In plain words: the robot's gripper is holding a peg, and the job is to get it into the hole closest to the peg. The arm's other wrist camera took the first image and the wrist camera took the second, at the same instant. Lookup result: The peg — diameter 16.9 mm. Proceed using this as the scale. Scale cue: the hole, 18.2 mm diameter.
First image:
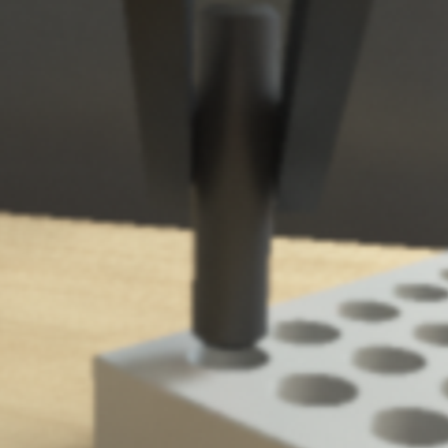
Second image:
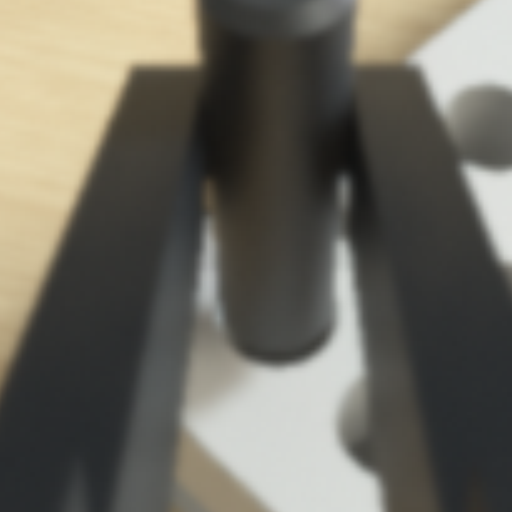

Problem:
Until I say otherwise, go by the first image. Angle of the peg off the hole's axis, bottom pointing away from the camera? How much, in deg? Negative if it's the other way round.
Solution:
0
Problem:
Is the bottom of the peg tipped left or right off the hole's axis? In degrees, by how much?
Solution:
0 degrees
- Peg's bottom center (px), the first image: [229, 340]
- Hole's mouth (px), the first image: [229, 356]
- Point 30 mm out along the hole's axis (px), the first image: [233, 223]
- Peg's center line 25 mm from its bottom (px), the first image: [232, 228]
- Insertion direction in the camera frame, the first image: [-0.03, 0.98, 0.18]
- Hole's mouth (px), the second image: [278, 312]
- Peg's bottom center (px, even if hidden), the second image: [276, 306]
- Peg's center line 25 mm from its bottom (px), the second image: [276, 213]
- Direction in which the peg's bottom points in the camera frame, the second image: [0.00, 0.62, 0.78]
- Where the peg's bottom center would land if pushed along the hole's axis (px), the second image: [276, 319]
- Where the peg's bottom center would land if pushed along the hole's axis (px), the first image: [228, 358]
